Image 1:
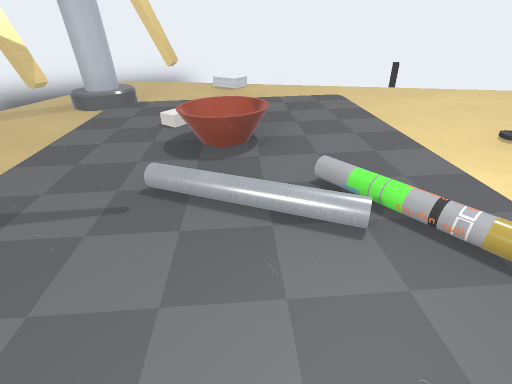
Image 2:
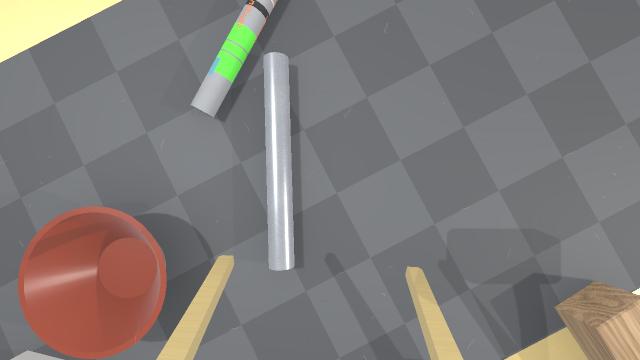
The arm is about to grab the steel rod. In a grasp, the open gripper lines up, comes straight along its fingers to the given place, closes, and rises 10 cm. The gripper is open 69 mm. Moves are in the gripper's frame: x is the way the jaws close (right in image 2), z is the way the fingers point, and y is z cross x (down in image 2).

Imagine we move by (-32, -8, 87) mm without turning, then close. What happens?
It's held firmly, and lifts cleanly.

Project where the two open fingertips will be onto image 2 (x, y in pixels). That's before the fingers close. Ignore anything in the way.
(228, 154) and (329, 160)

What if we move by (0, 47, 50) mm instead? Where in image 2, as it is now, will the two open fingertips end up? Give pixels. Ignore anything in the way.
(266, 256) and (373, 263)

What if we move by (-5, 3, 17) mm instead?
(234, 236) and (384, 245)

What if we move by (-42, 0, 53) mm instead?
(191, 188) and (310, 195)

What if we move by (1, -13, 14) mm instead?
(242, 212) and (405, 222)

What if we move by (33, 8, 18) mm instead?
(316, 248) and (463, 257)

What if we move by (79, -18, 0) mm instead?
(442, 237) and (634, 248)
